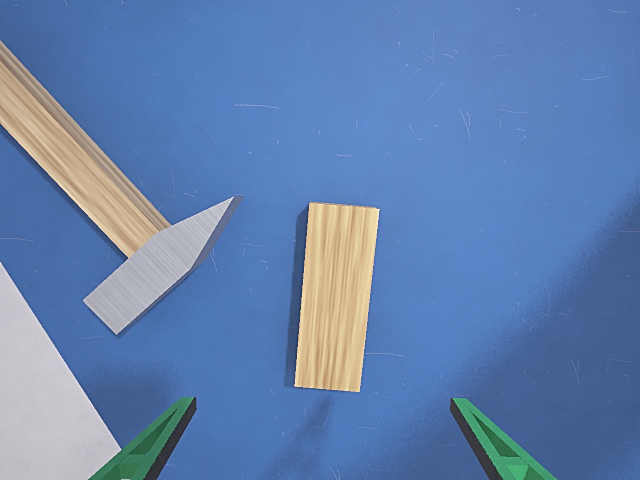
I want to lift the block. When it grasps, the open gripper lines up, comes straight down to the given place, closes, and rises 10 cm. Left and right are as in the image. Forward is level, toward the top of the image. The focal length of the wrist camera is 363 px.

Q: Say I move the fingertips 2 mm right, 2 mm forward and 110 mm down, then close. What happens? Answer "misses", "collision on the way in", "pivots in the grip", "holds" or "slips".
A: holds

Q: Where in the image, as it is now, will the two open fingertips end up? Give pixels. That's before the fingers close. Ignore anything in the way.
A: (258, 300) and (394, 300)

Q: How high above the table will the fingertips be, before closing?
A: 3 mm
